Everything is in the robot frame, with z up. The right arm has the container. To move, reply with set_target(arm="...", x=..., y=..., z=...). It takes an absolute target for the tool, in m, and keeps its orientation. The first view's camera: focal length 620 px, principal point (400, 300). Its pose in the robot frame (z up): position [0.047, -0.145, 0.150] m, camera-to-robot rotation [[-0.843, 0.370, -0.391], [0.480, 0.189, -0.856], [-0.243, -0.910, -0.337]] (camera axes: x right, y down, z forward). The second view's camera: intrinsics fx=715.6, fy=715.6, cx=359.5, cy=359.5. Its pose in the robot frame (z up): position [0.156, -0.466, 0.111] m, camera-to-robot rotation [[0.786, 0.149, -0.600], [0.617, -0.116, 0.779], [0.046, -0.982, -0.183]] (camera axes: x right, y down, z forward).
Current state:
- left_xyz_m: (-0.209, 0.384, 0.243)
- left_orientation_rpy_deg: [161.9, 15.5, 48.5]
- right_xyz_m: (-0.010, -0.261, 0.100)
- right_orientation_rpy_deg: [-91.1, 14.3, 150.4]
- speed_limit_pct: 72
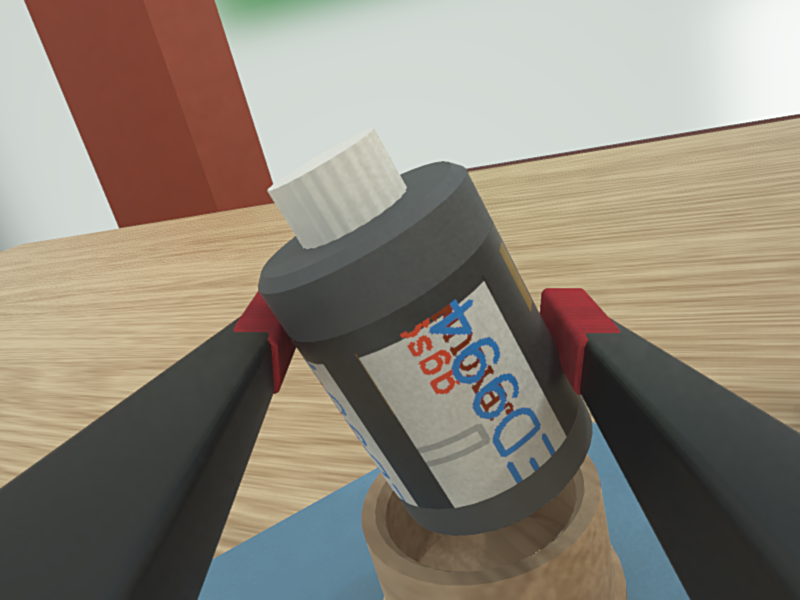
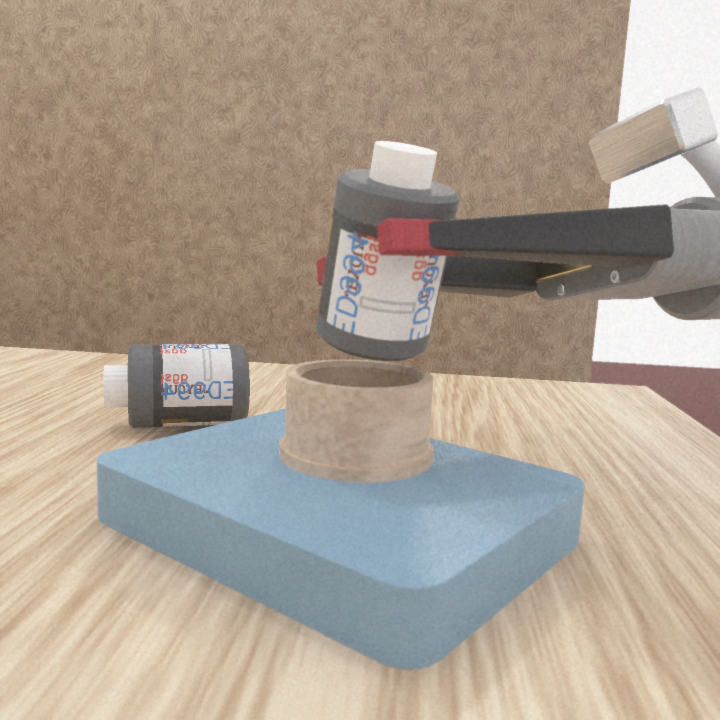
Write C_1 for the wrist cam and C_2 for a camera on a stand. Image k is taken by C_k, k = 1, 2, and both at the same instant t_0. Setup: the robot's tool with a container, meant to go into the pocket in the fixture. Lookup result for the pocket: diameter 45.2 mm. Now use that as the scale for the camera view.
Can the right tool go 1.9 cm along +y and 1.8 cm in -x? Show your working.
Now at (-0.010, -0.261, 0.100)
Move by (-0.018, 0.019, 0.000)
x: -0.010 - 0.018 = -0.028
y: -0.261 + 0.019 = -0.242
z: 0.100 + 0.000 = 0.100
Answer: set_target(arm="right", x=-0.028, y=-0.242, z=0.100)
